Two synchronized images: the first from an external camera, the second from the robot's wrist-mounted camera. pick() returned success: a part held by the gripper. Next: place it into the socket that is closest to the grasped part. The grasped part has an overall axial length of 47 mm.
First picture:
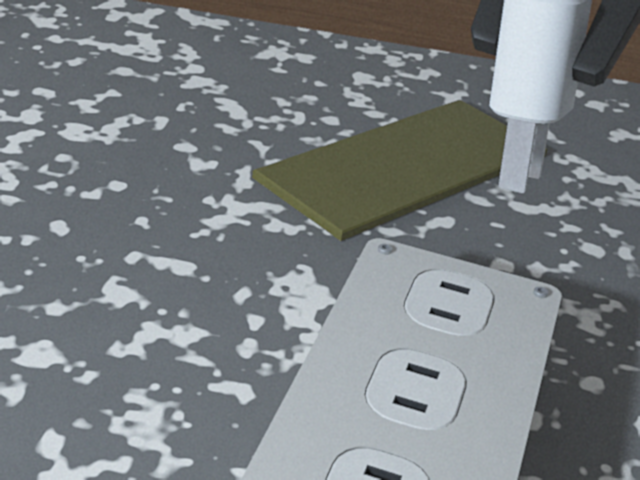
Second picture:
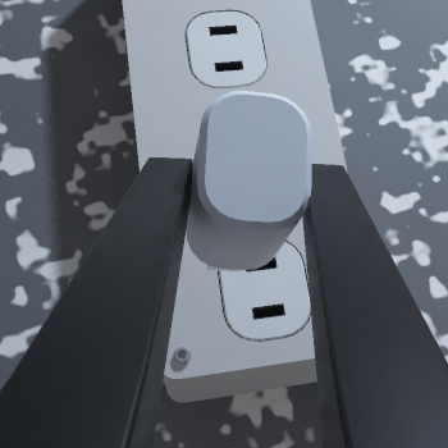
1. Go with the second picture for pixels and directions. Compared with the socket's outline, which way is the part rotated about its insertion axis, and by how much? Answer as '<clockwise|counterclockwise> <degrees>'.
clockwise 10
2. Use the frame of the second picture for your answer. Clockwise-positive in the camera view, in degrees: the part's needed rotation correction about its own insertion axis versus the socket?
-10°
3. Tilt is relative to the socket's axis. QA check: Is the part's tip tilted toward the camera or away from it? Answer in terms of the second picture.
The tip is tilted 9° away from the camera.
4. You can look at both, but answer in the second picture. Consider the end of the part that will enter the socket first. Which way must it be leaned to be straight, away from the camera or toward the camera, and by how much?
Toward the camera, 9°
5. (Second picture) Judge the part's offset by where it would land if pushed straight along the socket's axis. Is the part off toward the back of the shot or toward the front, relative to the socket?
Toward the front
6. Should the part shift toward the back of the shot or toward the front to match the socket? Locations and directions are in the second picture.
Toward the back
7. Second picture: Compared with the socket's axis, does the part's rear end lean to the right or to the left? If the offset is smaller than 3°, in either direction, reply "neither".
right
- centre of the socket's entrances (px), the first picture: [449, 300]
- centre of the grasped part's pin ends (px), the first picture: [519, 182]
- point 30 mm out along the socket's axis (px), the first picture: [472, 204]
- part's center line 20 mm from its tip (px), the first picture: [532, 103]
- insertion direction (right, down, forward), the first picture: [-0.12, 0.82, 0.56]
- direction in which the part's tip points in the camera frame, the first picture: [-0.08, 0.92, 0.39]
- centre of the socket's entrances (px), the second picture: [264, 287]
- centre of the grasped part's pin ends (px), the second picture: [224, 237]
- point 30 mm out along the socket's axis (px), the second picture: [269, 237]
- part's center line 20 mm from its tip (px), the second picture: [236, 208]
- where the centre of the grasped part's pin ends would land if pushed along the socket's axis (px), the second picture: [226, 301]
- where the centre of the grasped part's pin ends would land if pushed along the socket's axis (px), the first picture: [488, 306]
